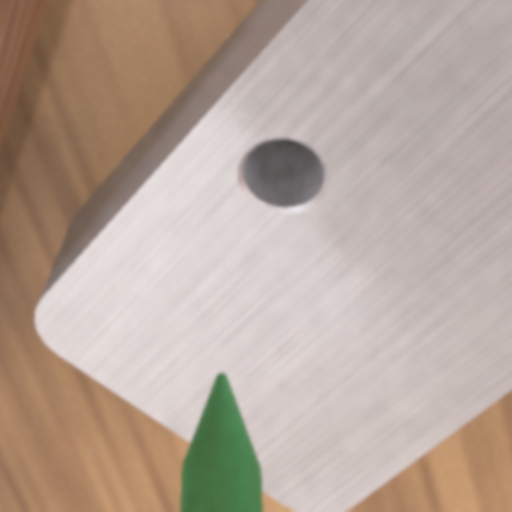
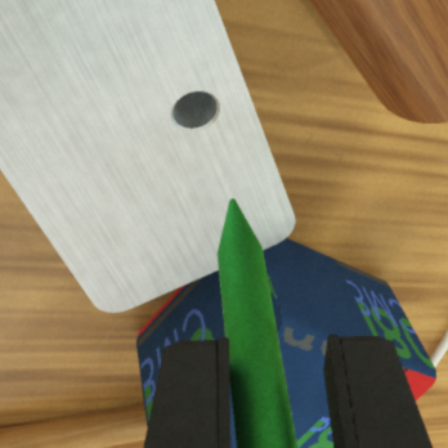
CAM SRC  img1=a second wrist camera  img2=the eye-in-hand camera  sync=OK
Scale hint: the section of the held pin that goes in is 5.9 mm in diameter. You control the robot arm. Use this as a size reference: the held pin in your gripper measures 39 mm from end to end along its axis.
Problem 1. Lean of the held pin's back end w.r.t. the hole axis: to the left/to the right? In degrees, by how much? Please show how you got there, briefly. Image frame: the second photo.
Leading end at [232, 200]
30 mm back along its center line: [264, 428]
If it were straight, that would be at [308, 416]
The difference has a component of 45.4 px to the left
At about 10.11 px/mm, that's 45.4 / 10.11 = 4.5 mm
Its back end leans asin(4.5 / 30) = 9° that way, so its leading end points to the right
Answer: Left, 9 deg
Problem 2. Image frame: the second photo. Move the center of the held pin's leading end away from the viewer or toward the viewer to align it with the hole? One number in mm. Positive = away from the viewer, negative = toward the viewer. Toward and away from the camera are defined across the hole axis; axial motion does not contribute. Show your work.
The second photo: leading end at [232, 200], hole at [195, 111]
The first photo: leading end at [221, 376], hole at [283, 176]
Let g be the gap along the axis, d the offset away from the second photo's camera, and s the offset to the right in the second photo
s ≈ 0.9 mm
In the second photo it looks 13.4 mm out along the axis: 0.63 g + 0.78 d - 0.01 s = 13.4
In the first photo it looks 16.6 mm out along the axis: 0.54 g - 0.67 d - 0.5 s = 16.6
Solving: g = 26.4 mm, d = -4.2 mm
Answer: 4.2
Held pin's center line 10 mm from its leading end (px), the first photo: [221, 484]
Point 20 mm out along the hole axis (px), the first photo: [269, 305]
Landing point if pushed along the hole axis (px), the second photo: [194, 92]
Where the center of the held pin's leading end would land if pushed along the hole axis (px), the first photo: [249, 194]
